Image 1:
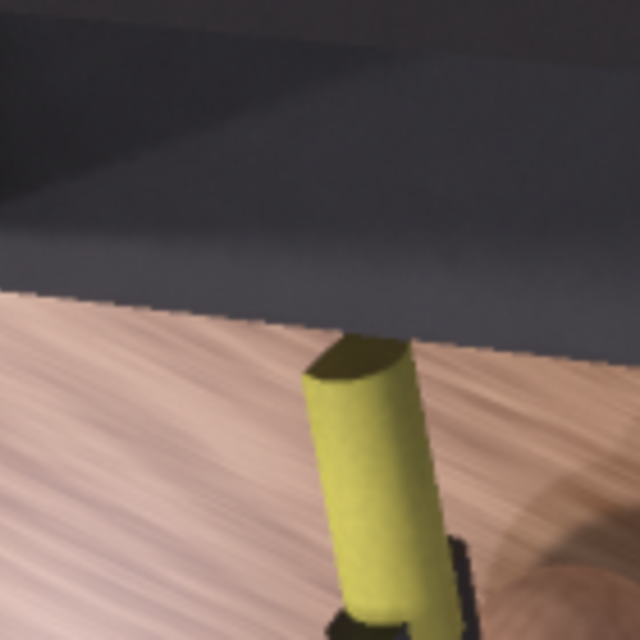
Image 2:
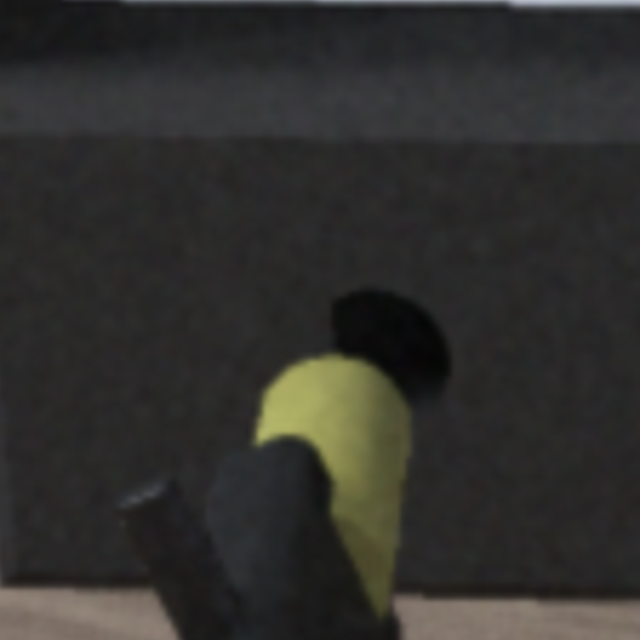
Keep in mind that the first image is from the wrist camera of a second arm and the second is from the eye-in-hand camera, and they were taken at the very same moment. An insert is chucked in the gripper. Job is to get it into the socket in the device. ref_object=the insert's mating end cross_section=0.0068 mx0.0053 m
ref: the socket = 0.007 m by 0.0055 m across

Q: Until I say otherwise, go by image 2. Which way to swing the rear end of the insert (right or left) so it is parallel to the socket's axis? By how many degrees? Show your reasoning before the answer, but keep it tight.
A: Tip at (333, 426)
20 mm back along its center line: (299, 610)
If it were straight, that would be at (202, 626)
The difference has a component of 95.9 px right
At about 25.02 px/mm, that's 95.9 / 25.02 = 3.8 mm
Its rear end leans asin(3.8 / 20) = 11° that way, so its tip points left
So: 11° left
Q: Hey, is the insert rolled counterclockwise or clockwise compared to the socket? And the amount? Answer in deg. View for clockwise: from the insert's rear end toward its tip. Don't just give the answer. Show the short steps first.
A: Across its tip, its midline runs from (278, 449) to (389, 404)
Matched to the socket, that would run from (273, 429) to (393, 423)
So it's rolled about 21° counterclockwise
So: 21° counterclockwise
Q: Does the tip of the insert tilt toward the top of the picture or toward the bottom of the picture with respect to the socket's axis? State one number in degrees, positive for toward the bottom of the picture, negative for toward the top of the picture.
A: 2
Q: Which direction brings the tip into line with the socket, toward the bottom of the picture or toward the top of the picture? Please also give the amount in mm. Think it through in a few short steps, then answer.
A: Tip at (333, 426), socket at (377, 359)
Gap along the axis ≈ 8.0 mm
Pushed straight in, it lands at (377, 359)
Its miss has a component of 0.5 px toward the bottom of the picture
Scale that way ≈ 19.95 px/mm
Offset = 0.5 / 19.95 = 0.0 mm
So: 0.0 mm
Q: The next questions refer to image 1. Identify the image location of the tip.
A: (353, 352)
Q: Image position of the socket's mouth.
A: (354, 225)
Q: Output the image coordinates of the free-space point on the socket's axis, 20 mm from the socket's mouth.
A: (352, 537)
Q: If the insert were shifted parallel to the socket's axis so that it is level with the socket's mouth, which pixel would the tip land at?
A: (354, 225)
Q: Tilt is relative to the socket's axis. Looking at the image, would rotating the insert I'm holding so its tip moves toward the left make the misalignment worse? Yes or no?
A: Yes
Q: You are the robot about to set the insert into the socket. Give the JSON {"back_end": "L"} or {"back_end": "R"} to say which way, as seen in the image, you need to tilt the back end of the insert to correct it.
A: {"back_end": "L"}
